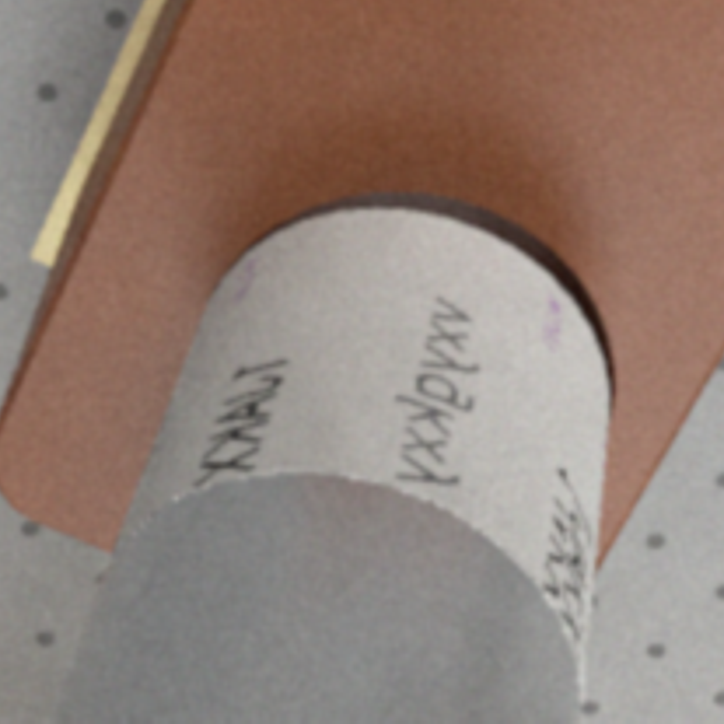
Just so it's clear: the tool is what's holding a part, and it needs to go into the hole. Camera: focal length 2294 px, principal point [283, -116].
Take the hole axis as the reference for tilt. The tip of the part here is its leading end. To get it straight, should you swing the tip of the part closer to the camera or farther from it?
farther
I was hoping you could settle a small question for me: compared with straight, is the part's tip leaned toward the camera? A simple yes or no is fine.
Yes
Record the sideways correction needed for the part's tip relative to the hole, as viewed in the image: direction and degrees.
Left, 6°
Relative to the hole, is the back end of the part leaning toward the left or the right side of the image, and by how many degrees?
Toward the left side, 6 degrees
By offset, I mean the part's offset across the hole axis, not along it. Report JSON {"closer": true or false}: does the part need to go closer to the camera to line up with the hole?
{"closer": false}
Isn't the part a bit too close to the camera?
Yes
